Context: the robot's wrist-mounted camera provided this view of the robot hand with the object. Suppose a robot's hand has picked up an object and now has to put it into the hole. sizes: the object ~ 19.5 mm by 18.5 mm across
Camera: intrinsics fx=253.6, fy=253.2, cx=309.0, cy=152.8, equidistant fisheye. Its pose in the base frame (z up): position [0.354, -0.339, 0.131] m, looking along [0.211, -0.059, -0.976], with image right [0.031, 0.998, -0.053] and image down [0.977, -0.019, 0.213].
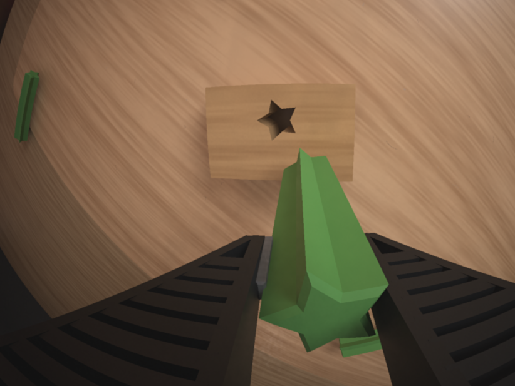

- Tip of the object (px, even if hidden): (306, 168)
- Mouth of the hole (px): (278, 120)
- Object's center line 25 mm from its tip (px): (309, 187)
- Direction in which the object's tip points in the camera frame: [-0.05, -0.21, 0.98]
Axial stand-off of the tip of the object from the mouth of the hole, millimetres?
Hard to tell from nearly end-on: about 0 to 13 mm. A side view would help.
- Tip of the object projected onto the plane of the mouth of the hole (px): (308, 162)
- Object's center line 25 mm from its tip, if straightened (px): (302, 187)
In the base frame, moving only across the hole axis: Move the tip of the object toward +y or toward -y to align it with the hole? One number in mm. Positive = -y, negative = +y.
+13.9
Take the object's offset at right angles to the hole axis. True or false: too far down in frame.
True
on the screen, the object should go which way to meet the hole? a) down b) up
b
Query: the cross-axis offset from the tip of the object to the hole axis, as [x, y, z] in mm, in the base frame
[-20.9, -13.9, 0.0]
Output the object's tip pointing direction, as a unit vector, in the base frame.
[0.00, -0.10, -0.99]
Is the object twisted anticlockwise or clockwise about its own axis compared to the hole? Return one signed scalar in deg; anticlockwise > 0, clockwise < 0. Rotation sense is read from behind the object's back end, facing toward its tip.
0
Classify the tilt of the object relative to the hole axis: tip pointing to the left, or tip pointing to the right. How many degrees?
6° left
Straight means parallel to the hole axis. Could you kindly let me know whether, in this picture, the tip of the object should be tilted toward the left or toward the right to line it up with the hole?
The tip should be tilted toward the right.
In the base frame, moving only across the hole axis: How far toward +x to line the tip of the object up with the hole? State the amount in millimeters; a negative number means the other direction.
-20.9
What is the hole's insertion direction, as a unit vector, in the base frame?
[0.00, 0.00, -1.00]
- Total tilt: 6°
